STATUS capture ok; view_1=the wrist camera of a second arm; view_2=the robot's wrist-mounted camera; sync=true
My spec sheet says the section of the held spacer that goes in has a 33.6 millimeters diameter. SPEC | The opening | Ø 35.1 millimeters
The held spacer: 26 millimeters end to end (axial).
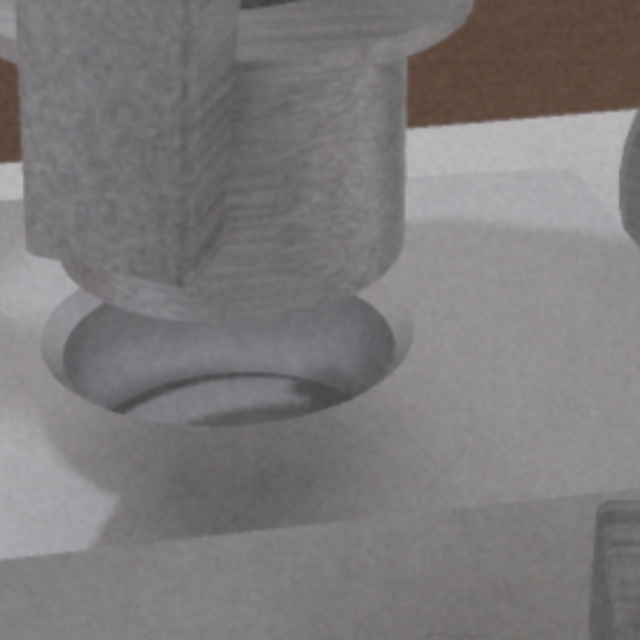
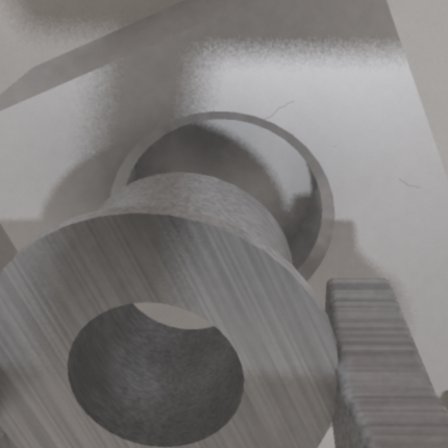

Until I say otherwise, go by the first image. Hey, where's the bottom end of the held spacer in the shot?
(233, 233)

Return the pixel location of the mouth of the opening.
(230, 326)

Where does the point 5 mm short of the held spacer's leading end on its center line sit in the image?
(231, 187)

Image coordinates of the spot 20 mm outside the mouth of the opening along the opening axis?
(222, 150)

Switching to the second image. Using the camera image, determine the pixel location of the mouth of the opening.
(221, 219)

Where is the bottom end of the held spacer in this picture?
(186, 270)

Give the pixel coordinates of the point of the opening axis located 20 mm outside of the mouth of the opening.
(215, 278)

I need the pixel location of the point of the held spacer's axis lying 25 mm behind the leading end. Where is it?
(157, 371)

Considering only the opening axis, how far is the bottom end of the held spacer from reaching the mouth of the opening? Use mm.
13.4 mm

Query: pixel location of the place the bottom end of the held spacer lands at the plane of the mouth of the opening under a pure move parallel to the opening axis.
(193, 232)

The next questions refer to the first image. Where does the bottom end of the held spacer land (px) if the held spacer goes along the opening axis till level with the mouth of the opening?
(238, 352)

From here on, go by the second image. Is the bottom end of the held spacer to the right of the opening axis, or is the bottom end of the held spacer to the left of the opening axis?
left

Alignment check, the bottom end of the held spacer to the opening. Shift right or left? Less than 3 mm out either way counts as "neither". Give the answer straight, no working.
right

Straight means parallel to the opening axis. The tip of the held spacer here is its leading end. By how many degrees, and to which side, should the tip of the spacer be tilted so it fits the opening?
3° to the left

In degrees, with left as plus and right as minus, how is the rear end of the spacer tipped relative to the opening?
+3°

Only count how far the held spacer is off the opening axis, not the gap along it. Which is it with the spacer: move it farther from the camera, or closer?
Move it closer to the camera, 3.2 mm.

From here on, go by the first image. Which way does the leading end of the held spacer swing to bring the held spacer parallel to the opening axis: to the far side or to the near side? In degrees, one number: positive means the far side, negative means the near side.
-3

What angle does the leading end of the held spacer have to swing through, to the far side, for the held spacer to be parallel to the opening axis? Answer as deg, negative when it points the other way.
-3
